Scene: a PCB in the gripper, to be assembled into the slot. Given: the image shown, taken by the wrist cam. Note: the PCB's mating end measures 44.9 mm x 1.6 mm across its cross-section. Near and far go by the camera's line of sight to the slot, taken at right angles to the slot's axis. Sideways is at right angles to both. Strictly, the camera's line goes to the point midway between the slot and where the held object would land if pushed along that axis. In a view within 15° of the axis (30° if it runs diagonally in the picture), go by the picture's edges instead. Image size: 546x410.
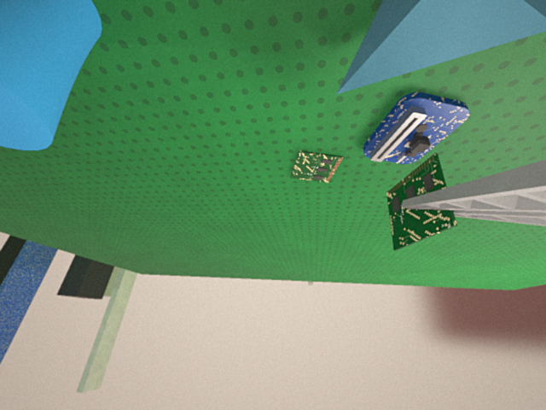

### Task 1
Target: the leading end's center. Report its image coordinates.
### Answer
(408, 175)

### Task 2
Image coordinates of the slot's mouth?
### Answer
(395, 140)

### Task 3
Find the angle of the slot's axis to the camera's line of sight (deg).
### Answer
51 degrees

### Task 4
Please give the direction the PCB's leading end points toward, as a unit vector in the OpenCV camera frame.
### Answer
[0.12, -0.88, 0.46]

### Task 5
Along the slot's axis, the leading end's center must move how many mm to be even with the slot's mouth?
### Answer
45 mm

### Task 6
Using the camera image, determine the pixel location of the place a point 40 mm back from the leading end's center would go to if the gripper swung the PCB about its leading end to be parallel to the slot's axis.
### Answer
(422, 234)

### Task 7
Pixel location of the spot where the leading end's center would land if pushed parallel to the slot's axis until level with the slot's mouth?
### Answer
(396, 124)

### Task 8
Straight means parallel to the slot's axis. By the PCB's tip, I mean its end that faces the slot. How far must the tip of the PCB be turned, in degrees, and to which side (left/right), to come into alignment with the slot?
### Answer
2 degrees, left

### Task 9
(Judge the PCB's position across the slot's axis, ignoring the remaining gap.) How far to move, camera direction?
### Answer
17 mm away from the camera.

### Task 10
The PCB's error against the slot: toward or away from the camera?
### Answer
Toward
